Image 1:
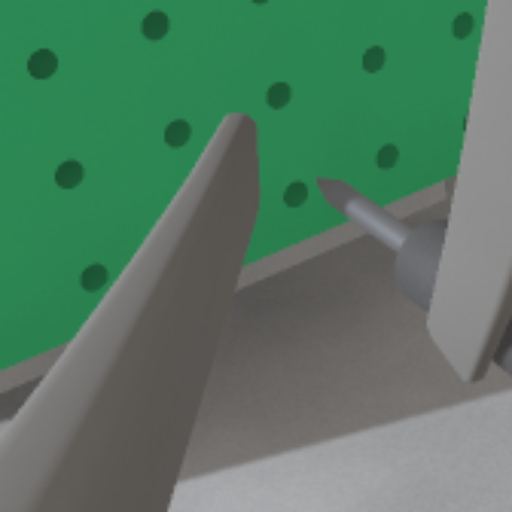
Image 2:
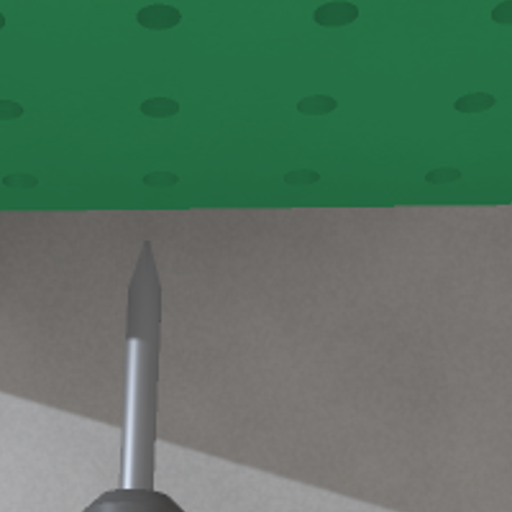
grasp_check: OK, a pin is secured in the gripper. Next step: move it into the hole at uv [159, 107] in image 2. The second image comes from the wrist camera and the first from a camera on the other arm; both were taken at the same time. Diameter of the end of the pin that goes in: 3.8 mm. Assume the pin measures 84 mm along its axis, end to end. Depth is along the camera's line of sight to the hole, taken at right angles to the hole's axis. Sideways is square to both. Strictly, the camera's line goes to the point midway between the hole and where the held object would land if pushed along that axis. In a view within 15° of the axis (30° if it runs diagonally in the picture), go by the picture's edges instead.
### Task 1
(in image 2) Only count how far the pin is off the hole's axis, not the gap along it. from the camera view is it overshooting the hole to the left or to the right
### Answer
to the left

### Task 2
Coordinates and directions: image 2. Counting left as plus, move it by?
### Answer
-1 mm

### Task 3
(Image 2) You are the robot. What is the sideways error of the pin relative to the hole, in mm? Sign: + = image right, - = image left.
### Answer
-1 mm

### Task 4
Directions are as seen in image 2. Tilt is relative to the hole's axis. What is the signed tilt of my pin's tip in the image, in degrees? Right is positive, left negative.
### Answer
2.5°

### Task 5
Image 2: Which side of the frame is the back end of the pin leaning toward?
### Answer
Left

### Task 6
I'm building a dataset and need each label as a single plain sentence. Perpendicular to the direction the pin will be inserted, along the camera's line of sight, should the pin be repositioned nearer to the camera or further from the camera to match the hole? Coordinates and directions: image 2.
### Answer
It should be repositioned nearer to the camera.
